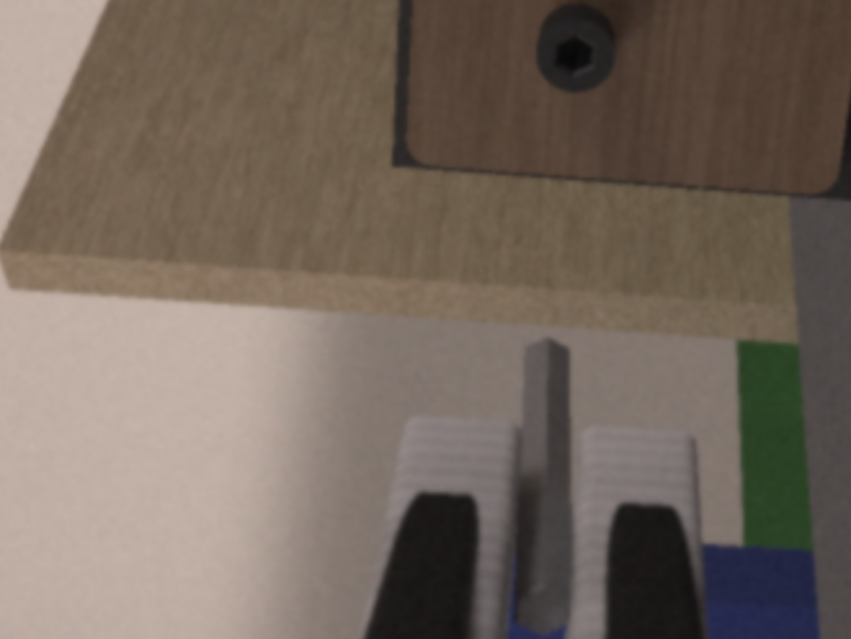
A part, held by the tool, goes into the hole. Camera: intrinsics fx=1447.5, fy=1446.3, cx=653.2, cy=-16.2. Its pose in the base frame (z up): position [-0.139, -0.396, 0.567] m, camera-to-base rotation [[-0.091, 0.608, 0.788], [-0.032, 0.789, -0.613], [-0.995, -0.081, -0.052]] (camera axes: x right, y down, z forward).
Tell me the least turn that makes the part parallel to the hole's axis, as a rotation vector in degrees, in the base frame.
[2, 1, 1]

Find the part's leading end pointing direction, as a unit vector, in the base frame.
[0.55, -0.84, 0.04]

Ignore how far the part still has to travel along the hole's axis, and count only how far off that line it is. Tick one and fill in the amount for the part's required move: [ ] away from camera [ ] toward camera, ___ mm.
Toward camera, 1 mm

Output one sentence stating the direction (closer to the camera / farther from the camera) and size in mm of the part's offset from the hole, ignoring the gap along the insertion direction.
The part is 1 mm farther from the camera.

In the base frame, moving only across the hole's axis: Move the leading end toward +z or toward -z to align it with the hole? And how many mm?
1 mm -z

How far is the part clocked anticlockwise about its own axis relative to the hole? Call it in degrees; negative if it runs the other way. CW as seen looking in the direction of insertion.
1

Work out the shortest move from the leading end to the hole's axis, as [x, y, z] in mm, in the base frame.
[-1.0, -0.7, -0.7]

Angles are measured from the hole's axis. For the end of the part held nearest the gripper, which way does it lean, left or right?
right

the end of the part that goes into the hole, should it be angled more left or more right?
right
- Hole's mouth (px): (575, 55)
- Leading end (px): (546, 357)
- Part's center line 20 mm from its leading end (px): (544, 479)
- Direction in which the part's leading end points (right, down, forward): [-0.06, -0.33, 0.94]
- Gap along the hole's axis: 86 mm
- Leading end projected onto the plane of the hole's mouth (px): (570, 62)
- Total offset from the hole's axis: 1 mm
